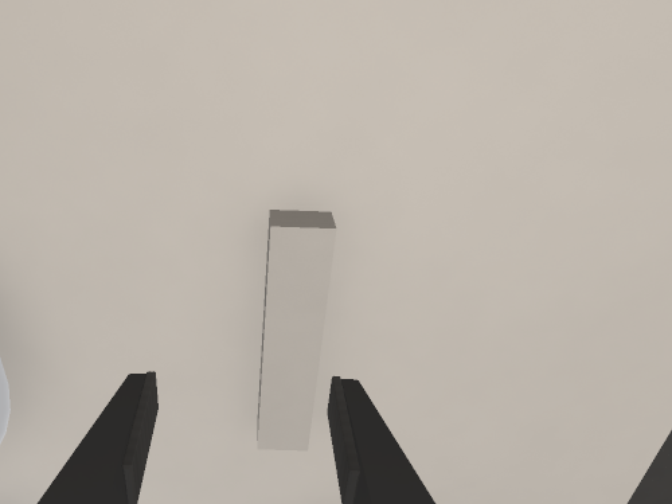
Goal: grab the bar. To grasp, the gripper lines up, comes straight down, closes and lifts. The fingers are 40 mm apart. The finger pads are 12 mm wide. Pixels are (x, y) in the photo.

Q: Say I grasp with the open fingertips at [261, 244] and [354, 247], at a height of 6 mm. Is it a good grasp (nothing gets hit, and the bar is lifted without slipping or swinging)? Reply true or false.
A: true
